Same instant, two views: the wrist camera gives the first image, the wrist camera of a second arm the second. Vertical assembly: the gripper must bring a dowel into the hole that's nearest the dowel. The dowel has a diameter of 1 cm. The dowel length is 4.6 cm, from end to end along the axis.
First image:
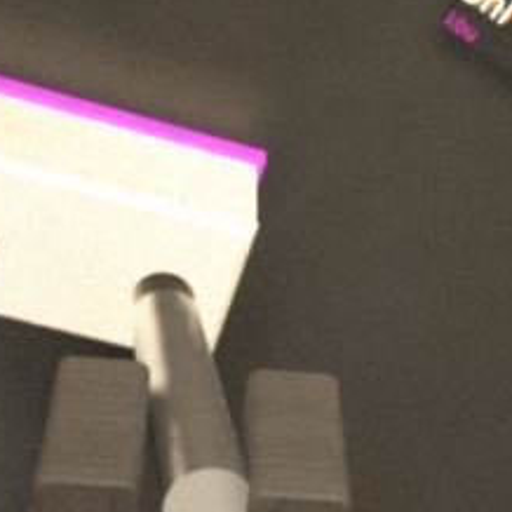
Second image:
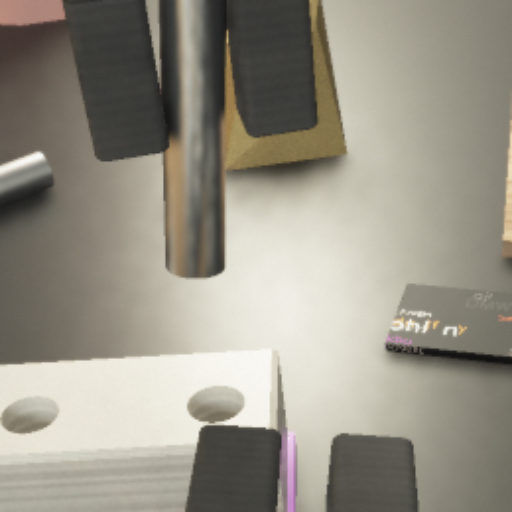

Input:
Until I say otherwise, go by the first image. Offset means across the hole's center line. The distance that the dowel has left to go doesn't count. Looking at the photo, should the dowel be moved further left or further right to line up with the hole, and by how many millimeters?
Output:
Further left, 1 mm
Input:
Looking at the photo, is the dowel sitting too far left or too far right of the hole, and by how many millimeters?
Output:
Too far right, 1 mm
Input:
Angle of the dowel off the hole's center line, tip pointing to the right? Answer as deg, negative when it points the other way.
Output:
-8
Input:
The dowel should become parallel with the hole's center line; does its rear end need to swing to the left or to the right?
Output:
Left
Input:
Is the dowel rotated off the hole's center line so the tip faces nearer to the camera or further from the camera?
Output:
Further
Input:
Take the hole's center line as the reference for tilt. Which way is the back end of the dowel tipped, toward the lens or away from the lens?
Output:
Toward the lens
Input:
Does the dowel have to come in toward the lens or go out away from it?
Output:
out
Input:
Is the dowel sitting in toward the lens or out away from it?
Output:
in
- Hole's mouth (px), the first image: (163, 299)
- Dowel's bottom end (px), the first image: (165, 321)
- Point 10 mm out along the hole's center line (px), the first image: (160, 333)
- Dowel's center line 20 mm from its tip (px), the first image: (181, 389)
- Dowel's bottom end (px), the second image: (195, 266)
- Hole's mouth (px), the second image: (216, 403)
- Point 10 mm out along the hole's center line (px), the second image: (208, 358)
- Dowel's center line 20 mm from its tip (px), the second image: (194, 149)
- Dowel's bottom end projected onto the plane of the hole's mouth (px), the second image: (212, 369)
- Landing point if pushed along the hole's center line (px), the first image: (172, 244)
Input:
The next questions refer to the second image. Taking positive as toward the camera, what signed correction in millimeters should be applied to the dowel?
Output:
+10 mm
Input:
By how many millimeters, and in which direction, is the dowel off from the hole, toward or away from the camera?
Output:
10 mm away from the camera
